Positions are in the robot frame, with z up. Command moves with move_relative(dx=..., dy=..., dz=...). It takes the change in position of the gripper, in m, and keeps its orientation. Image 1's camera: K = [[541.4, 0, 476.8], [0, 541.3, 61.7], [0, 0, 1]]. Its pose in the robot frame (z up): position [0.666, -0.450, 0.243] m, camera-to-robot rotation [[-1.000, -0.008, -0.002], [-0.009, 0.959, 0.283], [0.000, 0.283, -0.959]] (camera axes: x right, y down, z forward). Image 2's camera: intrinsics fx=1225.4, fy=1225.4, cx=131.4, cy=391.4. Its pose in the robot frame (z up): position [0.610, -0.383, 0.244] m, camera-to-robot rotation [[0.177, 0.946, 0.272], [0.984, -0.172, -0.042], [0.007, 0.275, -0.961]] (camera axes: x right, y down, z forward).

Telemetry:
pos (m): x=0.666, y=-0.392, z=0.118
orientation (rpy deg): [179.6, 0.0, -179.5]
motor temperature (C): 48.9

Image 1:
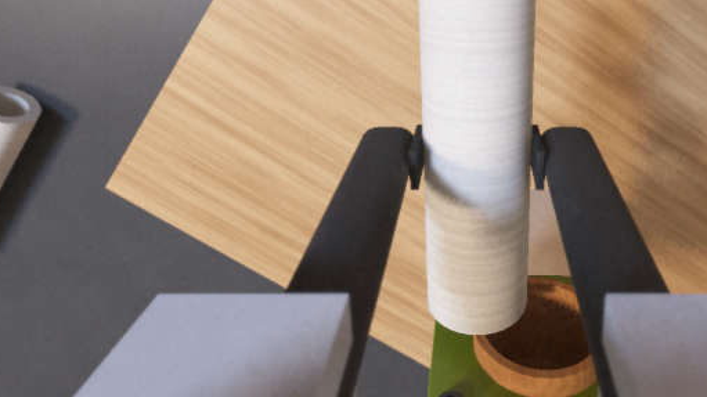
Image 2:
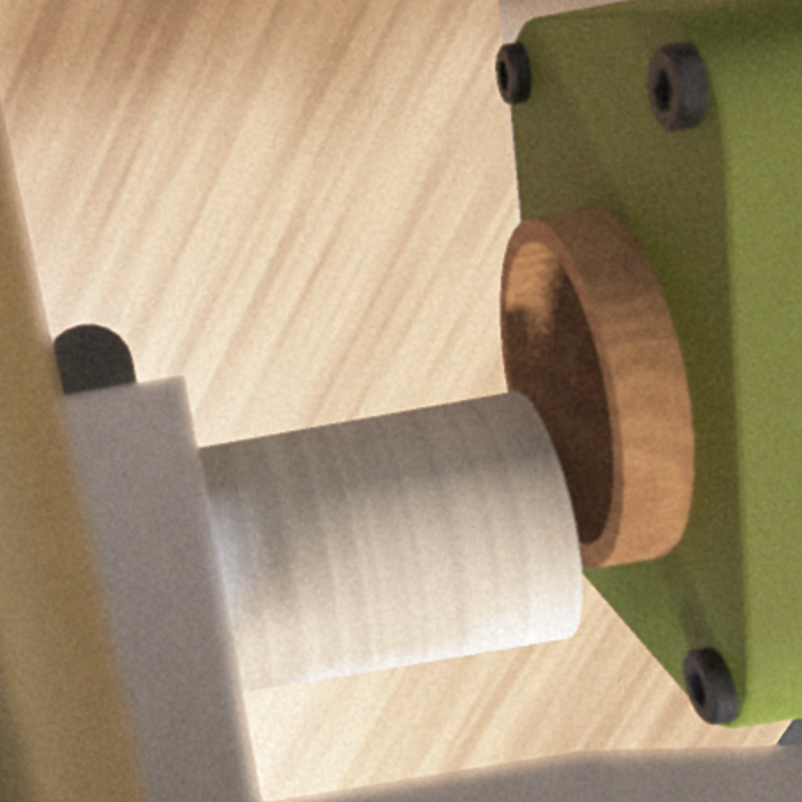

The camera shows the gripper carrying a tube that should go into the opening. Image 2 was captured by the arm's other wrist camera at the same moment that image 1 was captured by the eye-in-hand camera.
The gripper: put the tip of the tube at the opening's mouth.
move_relative(dx=-0.016, dy=0.000, dz=0.008)
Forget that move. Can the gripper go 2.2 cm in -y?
move_relative(dx=0.000, dy=-0.022, dz=0.000)
